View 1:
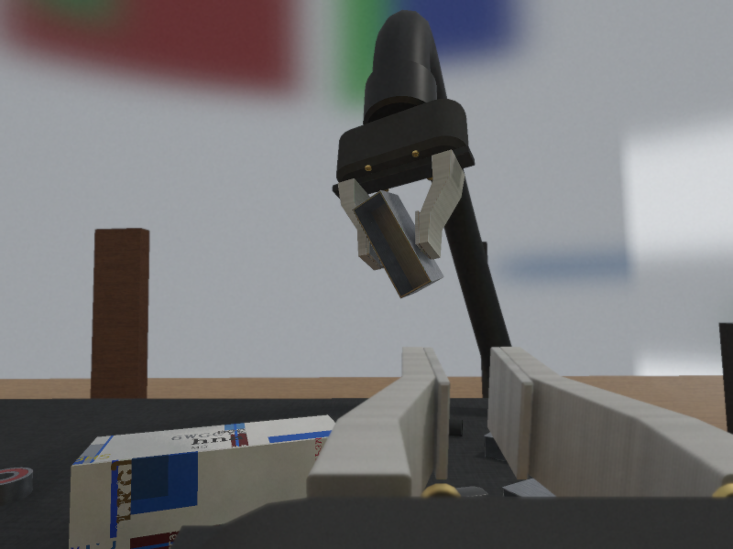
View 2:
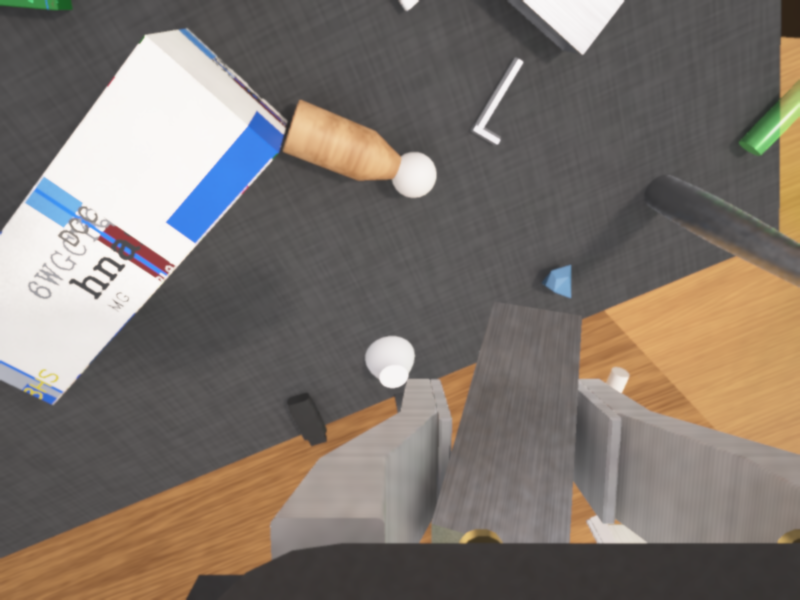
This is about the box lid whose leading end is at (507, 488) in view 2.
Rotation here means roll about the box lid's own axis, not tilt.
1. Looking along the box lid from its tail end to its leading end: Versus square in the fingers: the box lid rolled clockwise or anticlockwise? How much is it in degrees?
Clockwise, 19°
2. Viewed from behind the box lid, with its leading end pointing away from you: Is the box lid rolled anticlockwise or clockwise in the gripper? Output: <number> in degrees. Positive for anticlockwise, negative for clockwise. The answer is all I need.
-19
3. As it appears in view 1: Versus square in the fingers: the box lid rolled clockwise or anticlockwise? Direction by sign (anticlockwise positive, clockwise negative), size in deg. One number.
+19
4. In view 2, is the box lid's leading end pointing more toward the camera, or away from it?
Away
